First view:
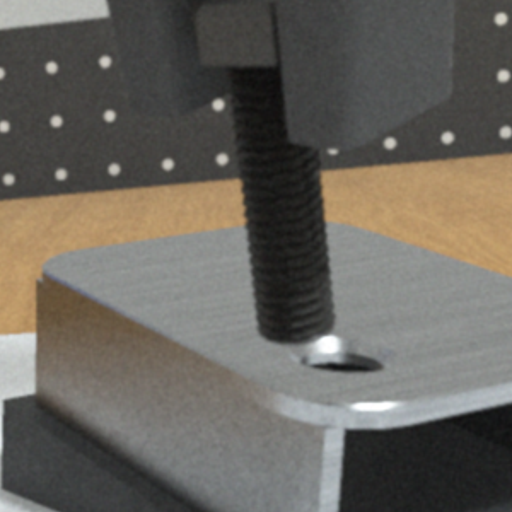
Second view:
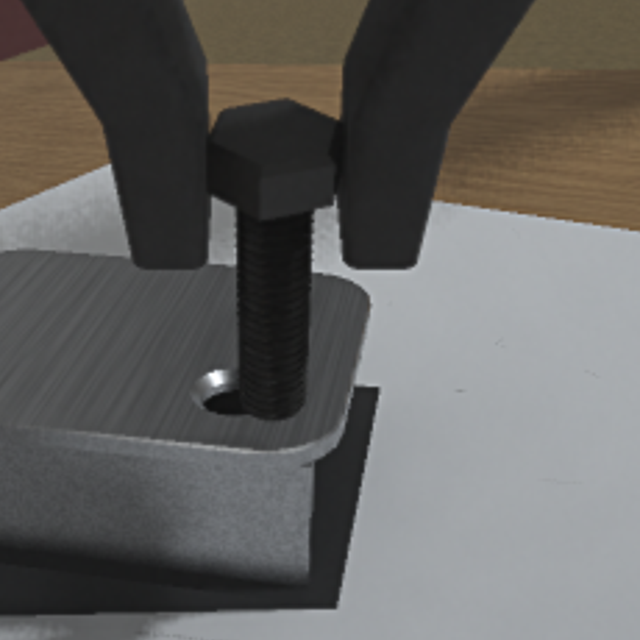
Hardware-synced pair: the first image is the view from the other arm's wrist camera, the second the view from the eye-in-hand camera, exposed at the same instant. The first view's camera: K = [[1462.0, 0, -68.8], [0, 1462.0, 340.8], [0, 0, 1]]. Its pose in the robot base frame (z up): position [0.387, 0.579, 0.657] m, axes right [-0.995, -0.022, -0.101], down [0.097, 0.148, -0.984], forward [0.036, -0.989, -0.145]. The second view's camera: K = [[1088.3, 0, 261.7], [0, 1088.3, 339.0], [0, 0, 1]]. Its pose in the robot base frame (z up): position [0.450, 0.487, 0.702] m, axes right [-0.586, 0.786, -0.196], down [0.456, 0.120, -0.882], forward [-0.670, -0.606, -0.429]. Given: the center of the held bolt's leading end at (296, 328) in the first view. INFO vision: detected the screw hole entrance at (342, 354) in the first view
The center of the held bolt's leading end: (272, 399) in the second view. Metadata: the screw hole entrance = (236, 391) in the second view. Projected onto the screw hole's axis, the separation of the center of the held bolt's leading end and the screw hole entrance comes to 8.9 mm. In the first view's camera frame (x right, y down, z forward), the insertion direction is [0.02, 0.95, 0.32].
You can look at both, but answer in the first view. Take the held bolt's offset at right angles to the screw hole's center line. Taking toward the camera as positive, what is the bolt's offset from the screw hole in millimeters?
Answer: 17 mm
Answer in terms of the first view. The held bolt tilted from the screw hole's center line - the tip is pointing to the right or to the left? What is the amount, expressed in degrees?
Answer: right, 8.4°
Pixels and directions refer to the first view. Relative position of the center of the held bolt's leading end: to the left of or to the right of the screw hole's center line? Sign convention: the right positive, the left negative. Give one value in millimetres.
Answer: -6
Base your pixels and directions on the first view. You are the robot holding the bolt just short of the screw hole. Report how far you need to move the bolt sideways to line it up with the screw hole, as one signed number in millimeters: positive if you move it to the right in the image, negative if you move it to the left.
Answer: +6 mm
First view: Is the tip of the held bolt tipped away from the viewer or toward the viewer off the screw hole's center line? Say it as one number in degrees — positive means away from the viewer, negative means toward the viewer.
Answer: 10.5
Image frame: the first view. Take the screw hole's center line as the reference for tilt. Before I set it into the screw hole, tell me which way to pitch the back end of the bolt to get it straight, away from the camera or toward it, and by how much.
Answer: Away from the camera by 10.5°
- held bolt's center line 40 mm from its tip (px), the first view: (263, 23)
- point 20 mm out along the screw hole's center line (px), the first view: (353, 213)
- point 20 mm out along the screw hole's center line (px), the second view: (234, 279)
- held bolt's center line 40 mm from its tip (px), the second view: (275, 162)
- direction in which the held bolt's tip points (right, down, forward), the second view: [0.00, 0.75, 0.66]
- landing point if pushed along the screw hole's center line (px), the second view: (272, 450)
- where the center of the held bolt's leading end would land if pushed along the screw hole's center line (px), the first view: (292, 393)
